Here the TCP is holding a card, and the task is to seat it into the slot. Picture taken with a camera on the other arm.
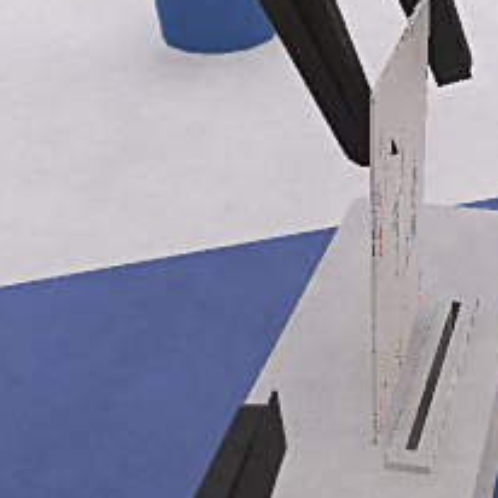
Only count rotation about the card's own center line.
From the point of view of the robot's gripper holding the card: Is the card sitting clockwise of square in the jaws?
no

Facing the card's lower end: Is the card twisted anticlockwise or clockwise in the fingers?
clockwise

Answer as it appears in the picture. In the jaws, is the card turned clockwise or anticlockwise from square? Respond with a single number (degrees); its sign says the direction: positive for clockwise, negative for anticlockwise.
-14
